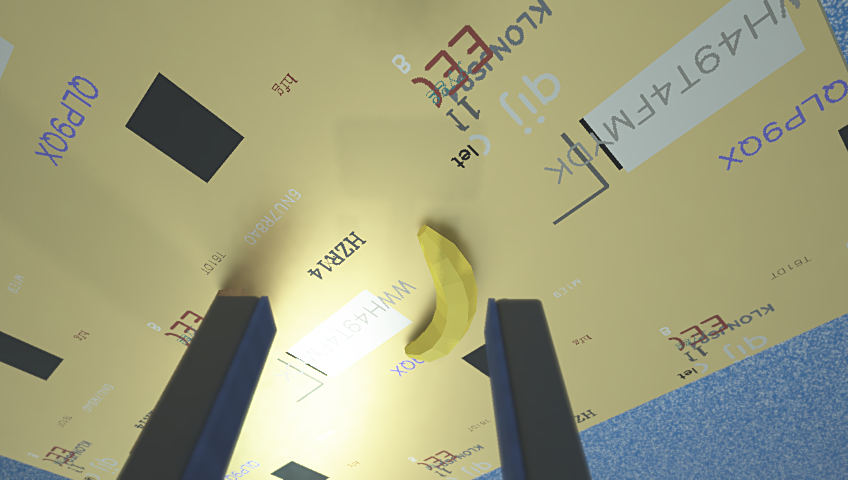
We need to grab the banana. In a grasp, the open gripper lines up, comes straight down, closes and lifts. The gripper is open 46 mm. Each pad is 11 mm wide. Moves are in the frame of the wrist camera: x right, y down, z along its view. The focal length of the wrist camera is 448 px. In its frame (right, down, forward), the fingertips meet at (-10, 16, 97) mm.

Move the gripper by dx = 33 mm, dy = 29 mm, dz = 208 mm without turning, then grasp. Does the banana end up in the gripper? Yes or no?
Yes

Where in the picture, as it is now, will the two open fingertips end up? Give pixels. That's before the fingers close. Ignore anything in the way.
(424, 305) and (492, 306)

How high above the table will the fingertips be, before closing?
9 mm

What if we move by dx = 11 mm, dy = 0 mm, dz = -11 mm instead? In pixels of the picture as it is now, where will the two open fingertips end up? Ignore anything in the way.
(313, 322) and (554, 325)

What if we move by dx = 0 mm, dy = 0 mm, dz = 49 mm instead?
(323, 288) and (465, 289)

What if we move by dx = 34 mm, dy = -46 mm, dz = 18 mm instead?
(430, 123) and (610, 124)

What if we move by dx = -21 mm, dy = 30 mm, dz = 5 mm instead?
(189, 439) and (391, 441)
